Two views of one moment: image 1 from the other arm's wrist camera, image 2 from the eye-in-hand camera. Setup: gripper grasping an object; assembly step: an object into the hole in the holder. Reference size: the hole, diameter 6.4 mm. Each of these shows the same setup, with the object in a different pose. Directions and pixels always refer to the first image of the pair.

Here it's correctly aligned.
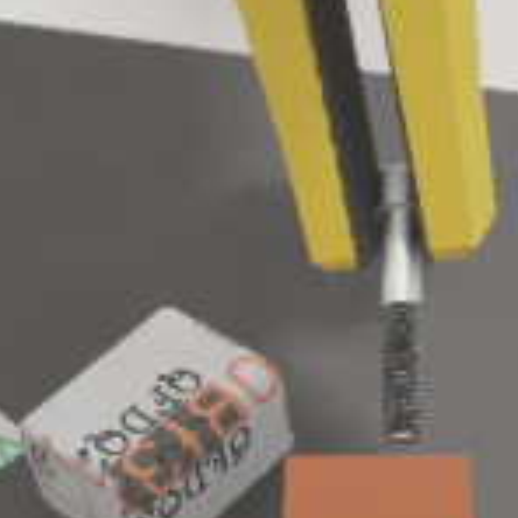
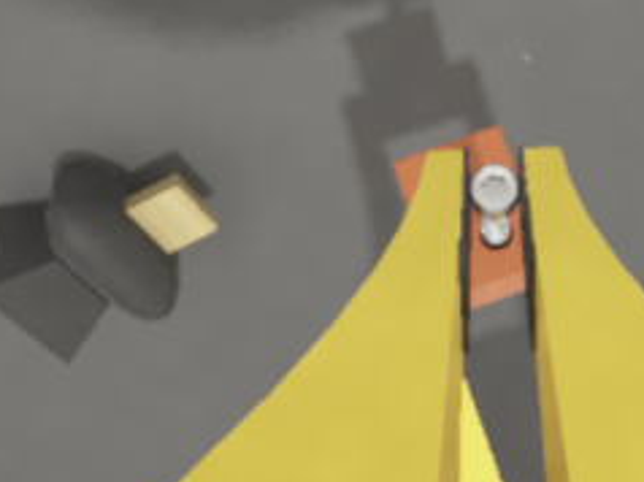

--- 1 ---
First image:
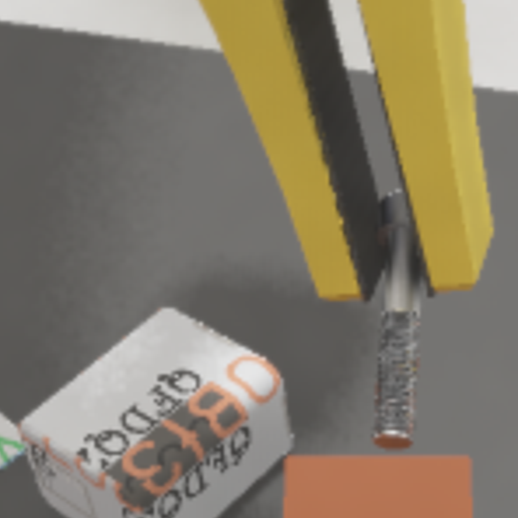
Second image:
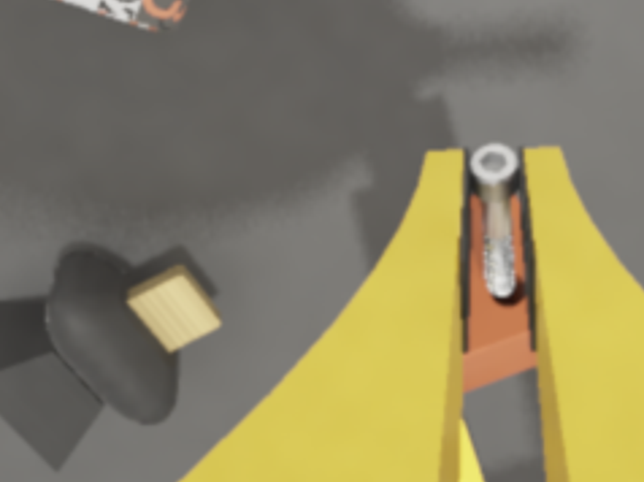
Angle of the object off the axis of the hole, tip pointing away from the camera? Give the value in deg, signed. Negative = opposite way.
-13

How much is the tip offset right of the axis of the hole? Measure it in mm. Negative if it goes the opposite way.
-1.1

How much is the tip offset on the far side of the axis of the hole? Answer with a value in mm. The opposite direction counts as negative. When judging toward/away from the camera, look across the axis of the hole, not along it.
0.5
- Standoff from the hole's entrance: 3.1 mm
